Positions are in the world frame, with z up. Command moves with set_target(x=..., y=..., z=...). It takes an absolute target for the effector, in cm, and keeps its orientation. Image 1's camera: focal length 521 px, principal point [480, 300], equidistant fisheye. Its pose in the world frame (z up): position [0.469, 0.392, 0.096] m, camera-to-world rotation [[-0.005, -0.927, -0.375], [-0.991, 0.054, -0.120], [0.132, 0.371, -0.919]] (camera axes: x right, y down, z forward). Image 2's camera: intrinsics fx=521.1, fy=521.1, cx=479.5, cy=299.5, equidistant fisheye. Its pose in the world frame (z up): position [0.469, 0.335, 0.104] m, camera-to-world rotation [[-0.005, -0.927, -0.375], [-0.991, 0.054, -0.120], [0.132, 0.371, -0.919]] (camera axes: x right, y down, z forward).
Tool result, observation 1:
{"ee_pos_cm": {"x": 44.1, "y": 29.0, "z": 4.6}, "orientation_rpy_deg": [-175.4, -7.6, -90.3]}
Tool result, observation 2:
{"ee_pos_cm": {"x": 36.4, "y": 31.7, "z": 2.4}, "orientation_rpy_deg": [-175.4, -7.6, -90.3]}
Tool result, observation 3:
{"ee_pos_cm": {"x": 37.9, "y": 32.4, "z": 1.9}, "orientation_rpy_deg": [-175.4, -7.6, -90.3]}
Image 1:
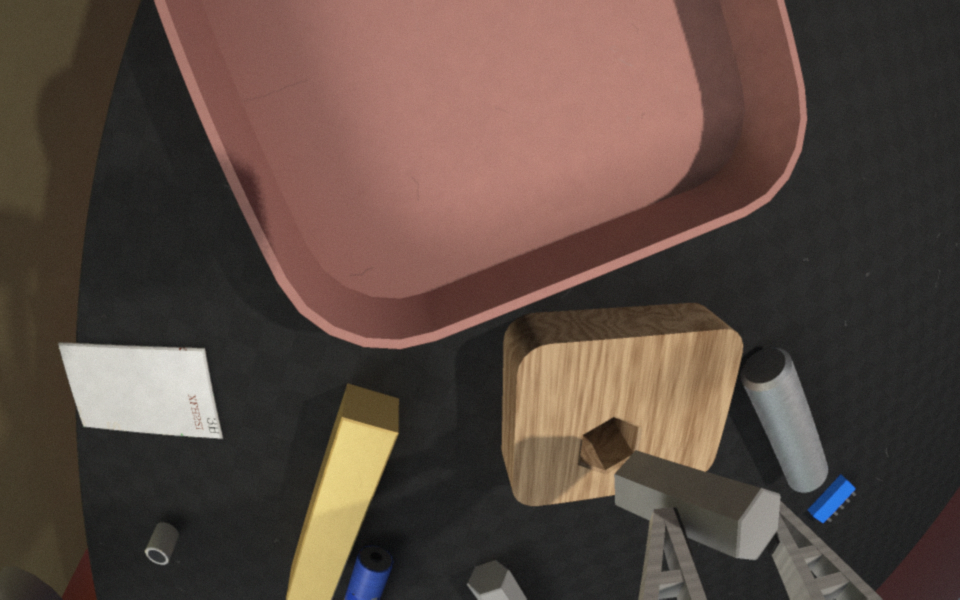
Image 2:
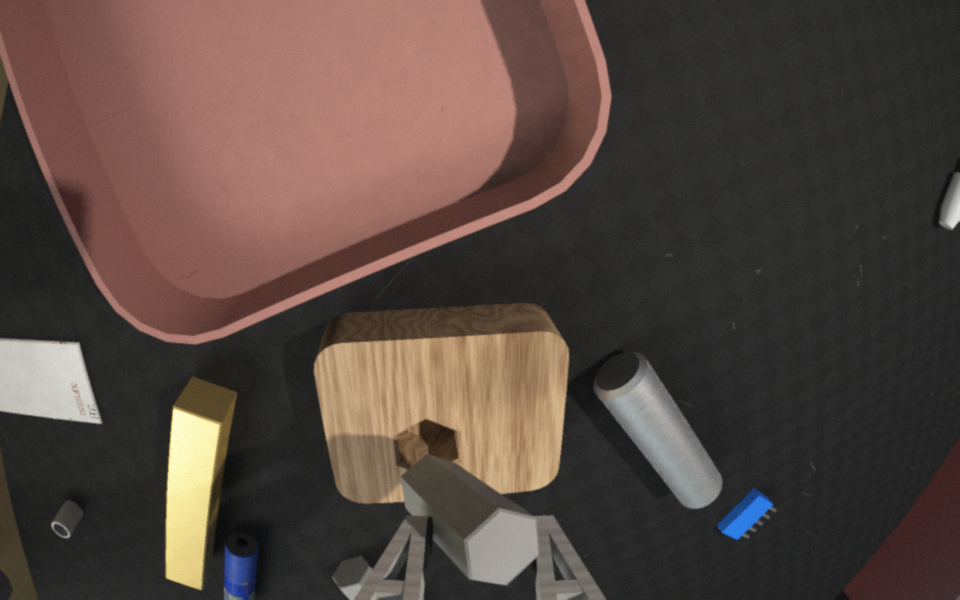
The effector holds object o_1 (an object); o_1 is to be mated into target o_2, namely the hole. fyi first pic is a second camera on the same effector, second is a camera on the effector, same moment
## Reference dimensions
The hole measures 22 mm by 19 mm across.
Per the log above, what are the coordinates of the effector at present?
{"x": 37.9, "y": 32.4, "z": 1.9}
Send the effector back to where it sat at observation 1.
set_target(x=44.1, y=29.0, z=4.6)
